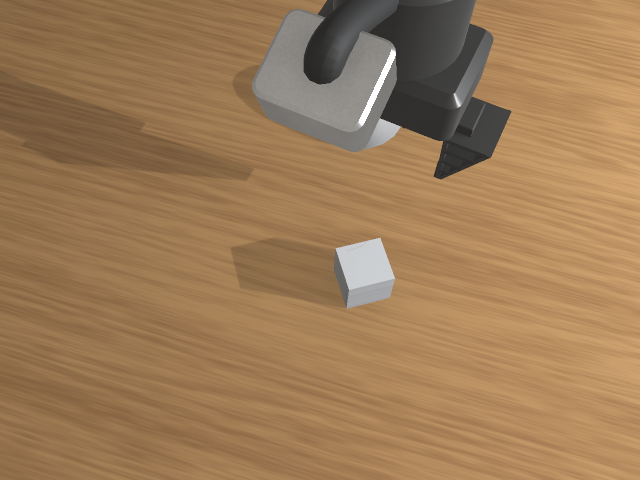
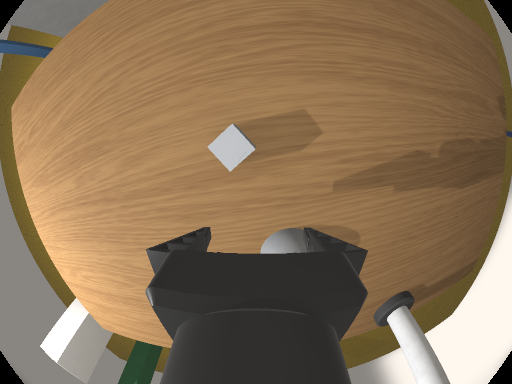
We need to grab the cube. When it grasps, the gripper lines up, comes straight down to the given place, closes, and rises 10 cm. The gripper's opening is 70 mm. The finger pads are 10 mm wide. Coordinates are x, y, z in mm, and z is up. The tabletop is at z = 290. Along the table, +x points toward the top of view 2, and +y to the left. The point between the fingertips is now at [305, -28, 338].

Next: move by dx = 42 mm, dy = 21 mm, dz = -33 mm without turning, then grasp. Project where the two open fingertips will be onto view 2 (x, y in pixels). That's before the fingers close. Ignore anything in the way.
[192, 168] and [274, 168]

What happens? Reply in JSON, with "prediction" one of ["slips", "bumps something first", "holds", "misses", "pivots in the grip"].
{"prediction": "slips"}

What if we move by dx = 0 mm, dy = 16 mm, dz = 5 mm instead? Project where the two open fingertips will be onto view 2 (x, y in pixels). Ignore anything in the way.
[189, 235] and [283, 237]

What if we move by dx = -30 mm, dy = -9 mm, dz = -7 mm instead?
[226, 258] and [306, 257]

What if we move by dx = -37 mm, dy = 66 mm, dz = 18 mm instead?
[142, 273] and [217, 284]

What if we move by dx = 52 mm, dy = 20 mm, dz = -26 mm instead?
[190, 159] and [276, 158]

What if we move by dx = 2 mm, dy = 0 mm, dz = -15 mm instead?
[214, 220] and [299, 221]

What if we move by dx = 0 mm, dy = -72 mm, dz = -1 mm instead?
[305, 231] and [379, 227]

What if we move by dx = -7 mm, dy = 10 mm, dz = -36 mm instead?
[209, 218] and [283, 219]

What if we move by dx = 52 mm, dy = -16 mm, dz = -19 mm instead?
[231, 159] and [322, 160]
